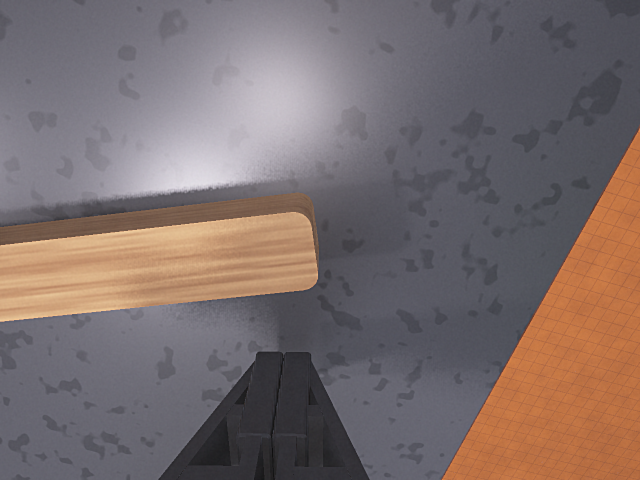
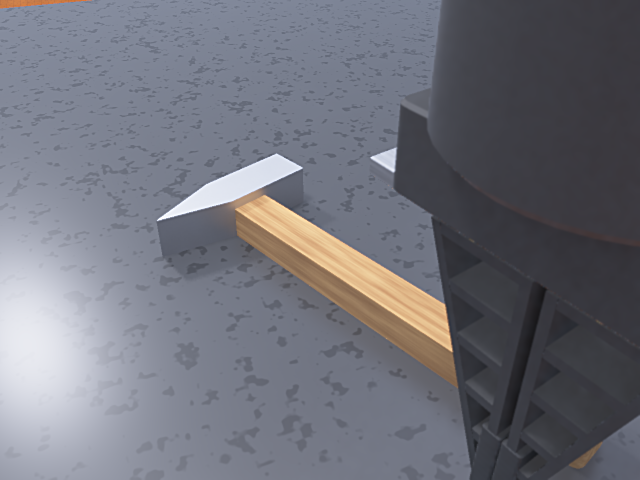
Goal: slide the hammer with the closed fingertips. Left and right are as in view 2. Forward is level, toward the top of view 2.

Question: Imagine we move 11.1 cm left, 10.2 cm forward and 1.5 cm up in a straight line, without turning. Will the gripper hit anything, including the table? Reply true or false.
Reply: false
